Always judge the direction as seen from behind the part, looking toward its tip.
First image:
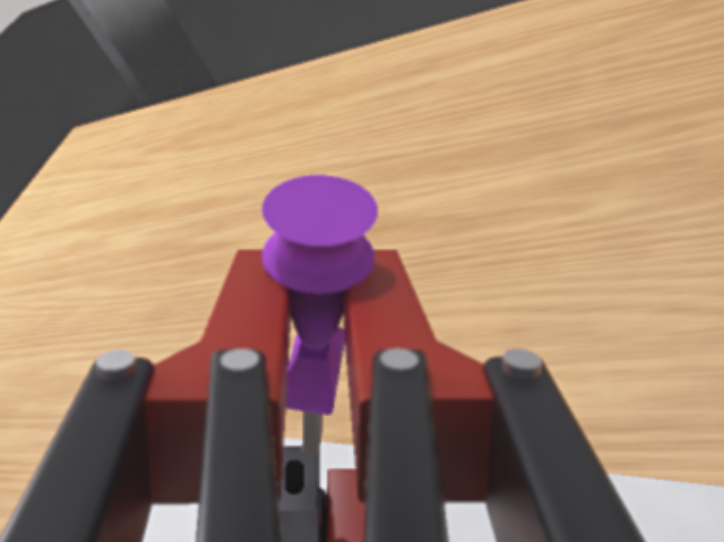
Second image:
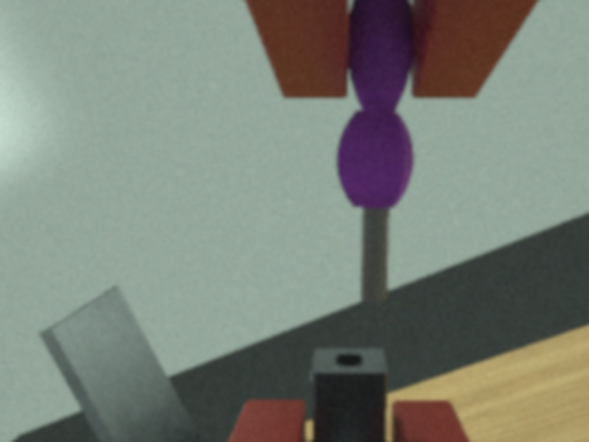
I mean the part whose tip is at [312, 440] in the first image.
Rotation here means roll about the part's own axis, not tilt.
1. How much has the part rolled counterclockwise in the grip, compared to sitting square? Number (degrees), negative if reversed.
-9
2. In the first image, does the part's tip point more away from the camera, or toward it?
away
